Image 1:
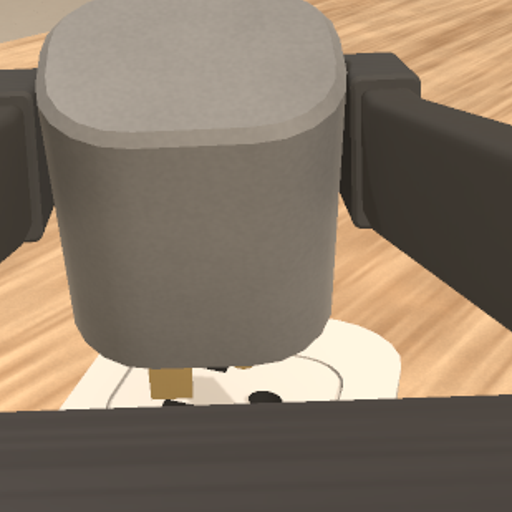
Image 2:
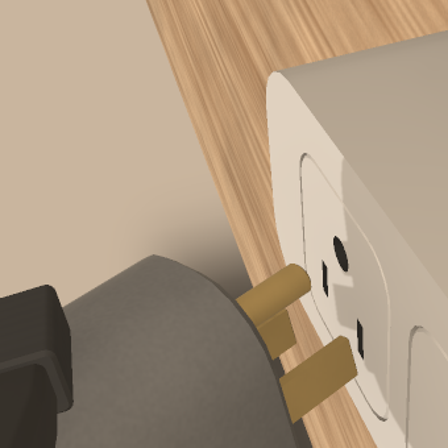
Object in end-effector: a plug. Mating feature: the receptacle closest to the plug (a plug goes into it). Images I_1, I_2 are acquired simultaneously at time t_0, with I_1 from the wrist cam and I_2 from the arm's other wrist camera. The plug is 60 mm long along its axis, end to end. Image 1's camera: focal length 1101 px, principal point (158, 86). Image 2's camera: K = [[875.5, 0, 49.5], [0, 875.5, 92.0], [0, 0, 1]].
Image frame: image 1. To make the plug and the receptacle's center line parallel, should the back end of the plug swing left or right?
right
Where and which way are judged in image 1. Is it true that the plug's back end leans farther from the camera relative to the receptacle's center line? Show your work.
If it were straight, the plug would be seen about 60° from end-on
It's seen about 36° from end-on
Its back end leans 60 - 36 = 24° closer to the camera, so its tip points farther from the camera
Final answer: no
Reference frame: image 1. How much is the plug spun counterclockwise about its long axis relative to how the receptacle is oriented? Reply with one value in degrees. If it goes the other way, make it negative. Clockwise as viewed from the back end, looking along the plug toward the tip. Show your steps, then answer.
Across its tip, its midline runs from (152, 361) to (258, 357)
Matched to the receptacle, that would run from (154, 348) to (256, 371)
So it's rolled about 17° counterclockwise
Final answer: 17
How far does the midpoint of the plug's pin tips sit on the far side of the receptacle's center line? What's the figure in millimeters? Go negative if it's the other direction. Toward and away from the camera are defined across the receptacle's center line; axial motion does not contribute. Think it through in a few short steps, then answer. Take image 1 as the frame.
Image 1: tip at (205, 359), receptacle at (228, 392)
Image 2: tip at (311, 309), receptacle at (341, 283)
Let g be the gap along the axis, d the offset away from image 1's camera, and s the offset to the right in image 1
s ≈ -3.9 mm
In image 1 it looks 4.5 mm out along the axis: 0.85 g + 0.52 d + 0.01 s = 4.5
In image 2 it looks 2.6 mm across the axis (down is positive): -0.58 d - 0.81 s = 2.6
Solving: g = 4.8 mm, d = 1.0 mm
Final answer: 1.0
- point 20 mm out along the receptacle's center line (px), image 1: (237, 274)
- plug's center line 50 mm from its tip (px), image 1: (192, 118)
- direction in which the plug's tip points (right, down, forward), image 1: [0.06, 0.76, 0.64]
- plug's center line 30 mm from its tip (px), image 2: (152, 418)
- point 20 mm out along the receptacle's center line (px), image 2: (209, 315)
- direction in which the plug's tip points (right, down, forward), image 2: [0.83, -0.40, 0.38]
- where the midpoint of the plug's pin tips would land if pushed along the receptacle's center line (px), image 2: (341, 302)
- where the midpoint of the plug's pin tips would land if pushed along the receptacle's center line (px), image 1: (203, 386)
